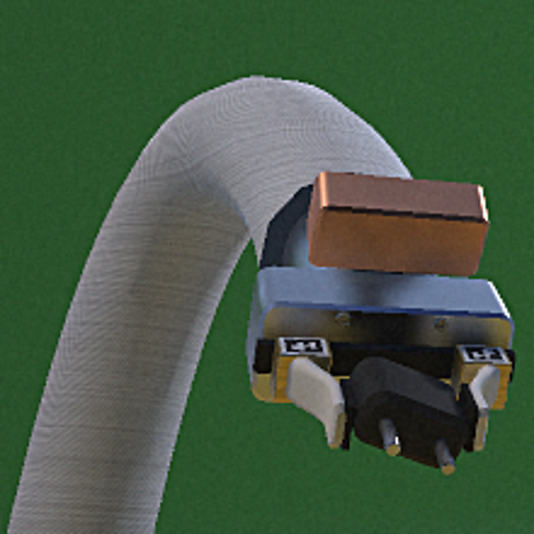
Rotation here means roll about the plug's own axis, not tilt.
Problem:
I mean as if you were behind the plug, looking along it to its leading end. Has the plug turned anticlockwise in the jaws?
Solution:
Yes

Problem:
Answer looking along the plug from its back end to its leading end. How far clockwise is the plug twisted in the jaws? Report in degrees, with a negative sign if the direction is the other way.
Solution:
-20
